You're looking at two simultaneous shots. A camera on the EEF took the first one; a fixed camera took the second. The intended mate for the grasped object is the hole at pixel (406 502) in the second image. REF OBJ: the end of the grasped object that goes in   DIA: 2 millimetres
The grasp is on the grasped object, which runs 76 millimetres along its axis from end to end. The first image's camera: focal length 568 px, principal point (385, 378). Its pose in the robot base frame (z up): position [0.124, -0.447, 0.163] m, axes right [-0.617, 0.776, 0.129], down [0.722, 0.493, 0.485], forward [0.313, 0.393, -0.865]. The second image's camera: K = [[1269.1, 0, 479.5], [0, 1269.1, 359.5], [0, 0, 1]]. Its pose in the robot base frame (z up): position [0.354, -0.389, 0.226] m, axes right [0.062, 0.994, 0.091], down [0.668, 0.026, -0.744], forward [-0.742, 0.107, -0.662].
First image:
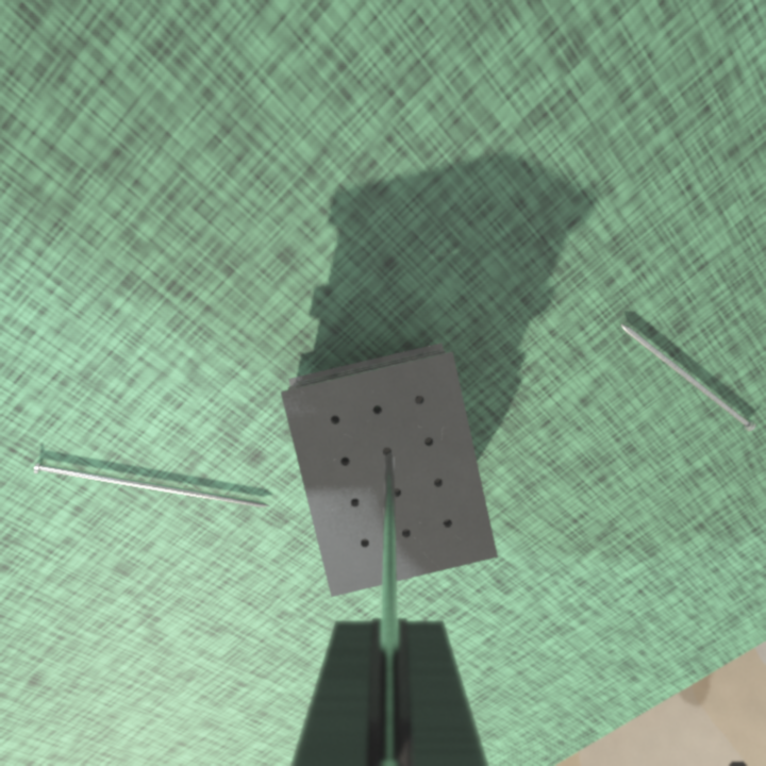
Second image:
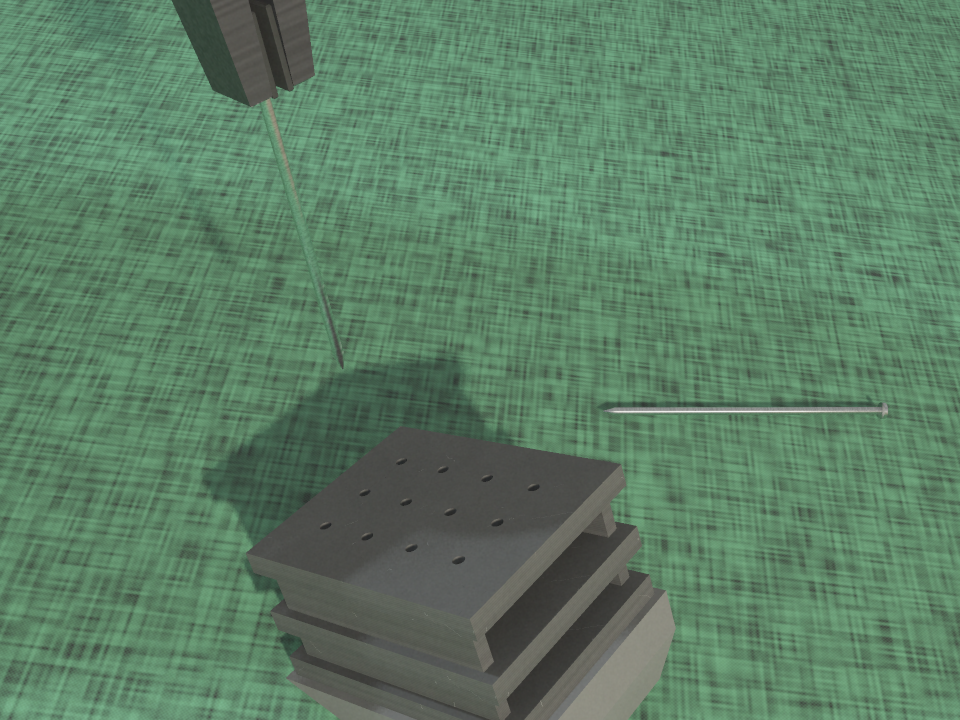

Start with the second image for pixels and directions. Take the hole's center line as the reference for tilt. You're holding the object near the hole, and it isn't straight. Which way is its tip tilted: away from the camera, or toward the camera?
away

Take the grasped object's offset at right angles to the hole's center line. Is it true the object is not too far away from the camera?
No

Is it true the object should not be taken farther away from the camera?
Yes
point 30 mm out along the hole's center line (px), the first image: (392, 479)
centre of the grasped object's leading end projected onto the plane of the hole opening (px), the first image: (384, 430)
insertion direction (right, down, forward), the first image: [-0.04, -0.07, 1.00]
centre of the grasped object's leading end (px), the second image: (342, 368)
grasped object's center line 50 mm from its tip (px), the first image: (389, 600)

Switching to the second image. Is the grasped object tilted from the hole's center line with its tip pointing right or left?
left

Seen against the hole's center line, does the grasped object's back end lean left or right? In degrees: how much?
right, 3°
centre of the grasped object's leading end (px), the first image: (389, 453)
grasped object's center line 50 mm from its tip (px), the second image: (274, 133)
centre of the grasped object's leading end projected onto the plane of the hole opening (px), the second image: (387, 495)
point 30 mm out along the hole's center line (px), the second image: (360, 370)
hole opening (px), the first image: (387, 451)
